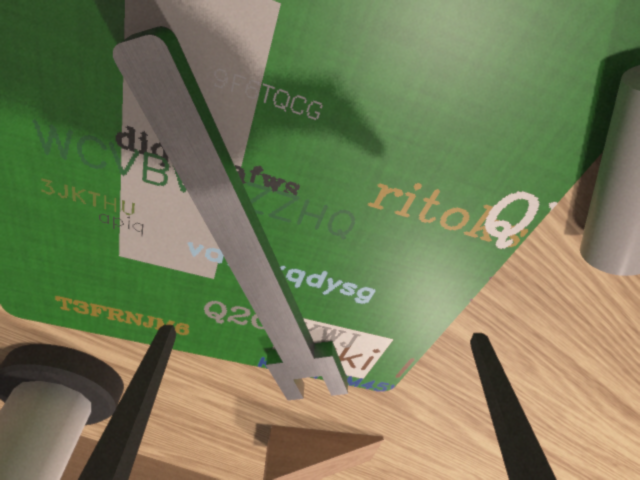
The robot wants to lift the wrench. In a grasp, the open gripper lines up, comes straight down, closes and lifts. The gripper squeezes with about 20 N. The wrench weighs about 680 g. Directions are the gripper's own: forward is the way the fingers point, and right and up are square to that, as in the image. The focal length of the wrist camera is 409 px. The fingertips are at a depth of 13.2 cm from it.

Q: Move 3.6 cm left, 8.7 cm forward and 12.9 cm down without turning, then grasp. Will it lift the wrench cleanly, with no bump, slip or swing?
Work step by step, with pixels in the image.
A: Open fingertips: (201, 340) and (340, 344)
Their height above the table: 0.7 cm
Way in: clear.
The fingers overlap it by 0.6 cm from their tips.
Width at the pads: 2.3 cm
Once gripped, the pads press on it about 10° from head-on.
Weight: about 680 g
Center of mass: (266, 287), 5.7 cm horizontally from the middle of where it's gripped
That's more twist than the pads can resist.
Answer: No
